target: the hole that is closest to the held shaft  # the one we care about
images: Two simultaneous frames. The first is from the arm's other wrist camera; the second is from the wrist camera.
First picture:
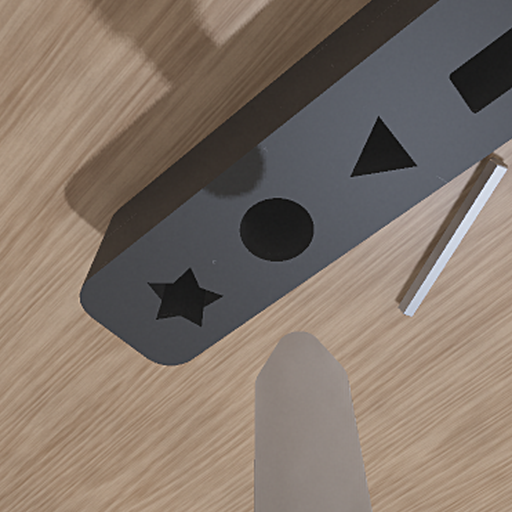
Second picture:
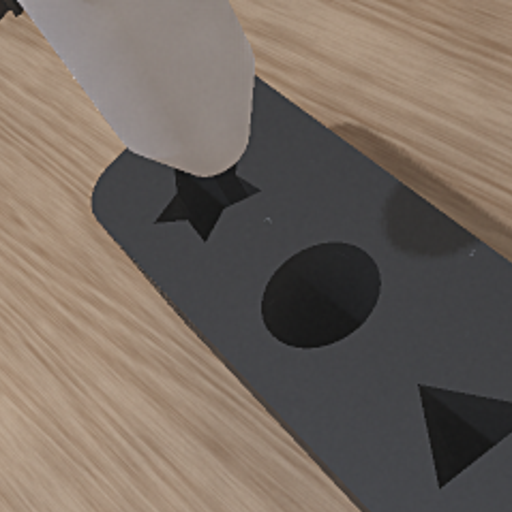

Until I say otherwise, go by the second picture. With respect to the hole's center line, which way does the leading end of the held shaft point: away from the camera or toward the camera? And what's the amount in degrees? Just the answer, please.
1° away
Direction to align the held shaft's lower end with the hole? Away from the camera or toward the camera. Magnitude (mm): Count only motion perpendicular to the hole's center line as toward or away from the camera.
3 mm away
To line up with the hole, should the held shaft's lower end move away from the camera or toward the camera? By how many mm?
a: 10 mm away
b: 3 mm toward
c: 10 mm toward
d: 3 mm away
d
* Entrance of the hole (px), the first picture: (277, 230)
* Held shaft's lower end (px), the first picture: (298, 347)
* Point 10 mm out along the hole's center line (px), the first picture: (277, 248)
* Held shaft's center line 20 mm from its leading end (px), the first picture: (304, 416)
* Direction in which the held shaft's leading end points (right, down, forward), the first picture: [-0.09, -0.52, 0.85]
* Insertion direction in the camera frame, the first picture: [-0.07, -0.53, 0.85]
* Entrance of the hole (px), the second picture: (319, 294)
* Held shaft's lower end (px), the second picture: (215, 146)
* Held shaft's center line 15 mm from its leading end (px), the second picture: (173, 76)
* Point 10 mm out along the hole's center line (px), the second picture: (303, 267)
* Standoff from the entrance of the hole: 51 mm
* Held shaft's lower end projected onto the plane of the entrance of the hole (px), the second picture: (316, 313)
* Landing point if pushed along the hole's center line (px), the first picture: (290, 231)
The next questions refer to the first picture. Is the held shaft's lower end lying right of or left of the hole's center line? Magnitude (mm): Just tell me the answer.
4 mm right
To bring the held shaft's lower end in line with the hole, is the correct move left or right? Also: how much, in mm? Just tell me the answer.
4 mm left
